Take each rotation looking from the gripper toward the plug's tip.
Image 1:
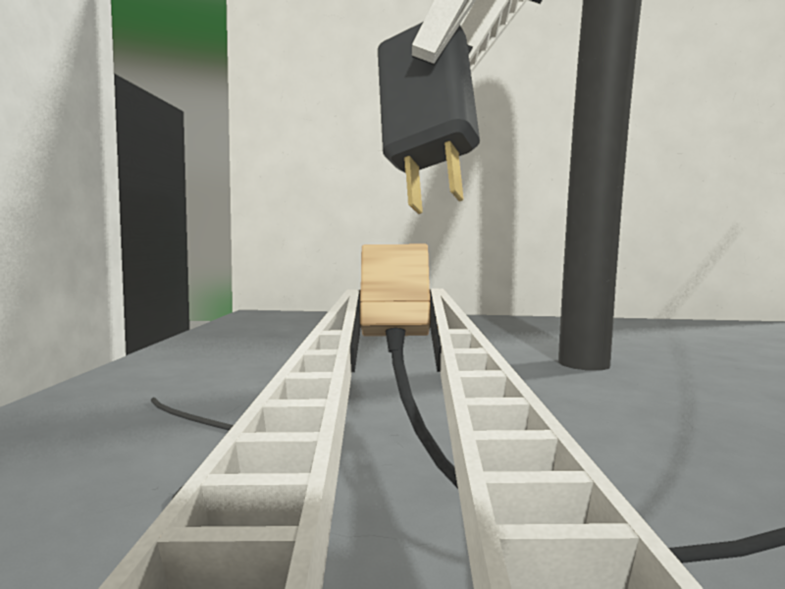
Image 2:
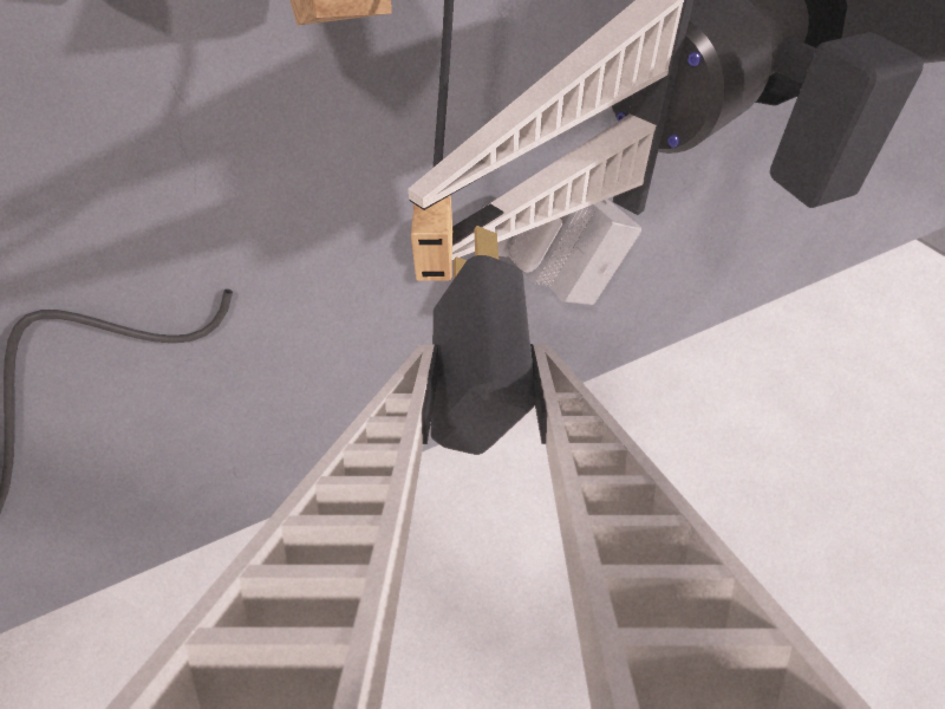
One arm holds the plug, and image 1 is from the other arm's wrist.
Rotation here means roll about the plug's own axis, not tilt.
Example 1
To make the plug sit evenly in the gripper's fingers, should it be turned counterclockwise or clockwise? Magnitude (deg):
counterclockwise, 28 deg
